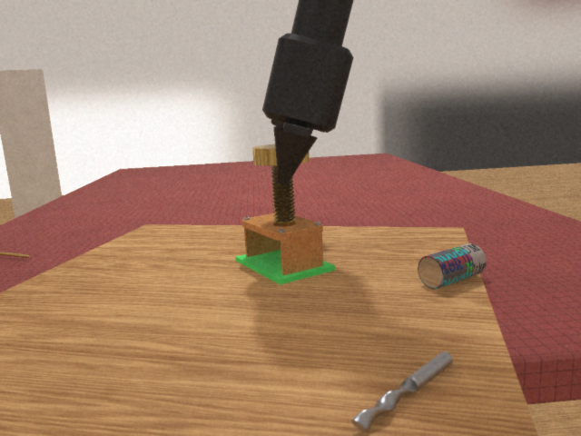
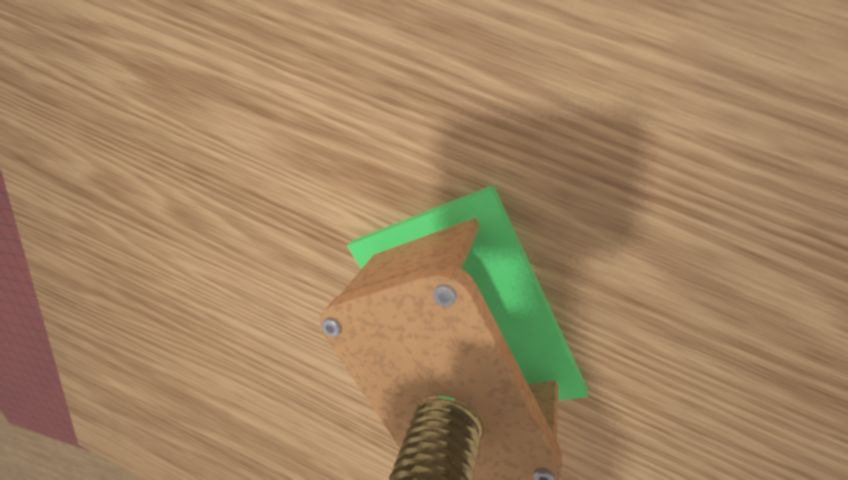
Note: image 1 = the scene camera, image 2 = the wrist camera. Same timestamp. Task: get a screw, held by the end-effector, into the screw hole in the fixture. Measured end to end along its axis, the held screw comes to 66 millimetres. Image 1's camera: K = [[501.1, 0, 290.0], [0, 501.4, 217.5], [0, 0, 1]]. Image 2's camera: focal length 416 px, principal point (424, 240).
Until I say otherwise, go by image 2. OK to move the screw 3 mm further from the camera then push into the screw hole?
Yes. It's already straight, so go ahead.

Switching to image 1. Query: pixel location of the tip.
(284, 221)

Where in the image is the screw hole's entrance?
(284, 223)

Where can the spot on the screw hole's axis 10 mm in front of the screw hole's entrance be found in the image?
(284, 212)

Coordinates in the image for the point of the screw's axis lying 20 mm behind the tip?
(283, 198)

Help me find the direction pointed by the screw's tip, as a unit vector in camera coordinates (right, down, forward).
[0.05, 0.97, 0.22]

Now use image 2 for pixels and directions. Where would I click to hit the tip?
(448, 422)

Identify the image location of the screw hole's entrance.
(449, 422)

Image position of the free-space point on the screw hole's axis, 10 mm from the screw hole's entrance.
(440, 453)

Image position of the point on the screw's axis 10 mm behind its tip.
(438, 453)

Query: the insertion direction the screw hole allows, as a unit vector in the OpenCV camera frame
[0.30, -0.45, 0.84]

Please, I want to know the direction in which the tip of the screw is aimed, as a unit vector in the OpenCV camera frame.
[0.30, -0.45, 0.84]

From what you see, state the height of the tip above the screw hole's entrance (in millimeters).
2

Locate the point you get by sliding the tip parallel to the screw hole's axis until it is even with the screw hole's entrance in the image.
(449, 416)

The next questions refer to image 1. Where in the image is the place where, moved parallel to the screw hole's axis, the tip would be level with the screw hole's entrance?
(284, 223)
